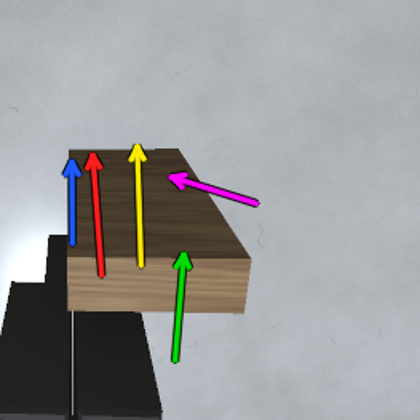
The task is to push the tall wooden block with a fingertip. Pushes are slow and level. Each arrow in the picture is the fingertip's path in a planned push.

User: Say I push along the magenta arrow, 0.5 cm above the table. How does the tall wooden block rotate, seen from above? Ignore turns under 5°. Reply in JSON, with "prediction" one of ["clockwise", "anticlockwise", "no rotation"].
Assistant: {"prediction": "no rotation"}
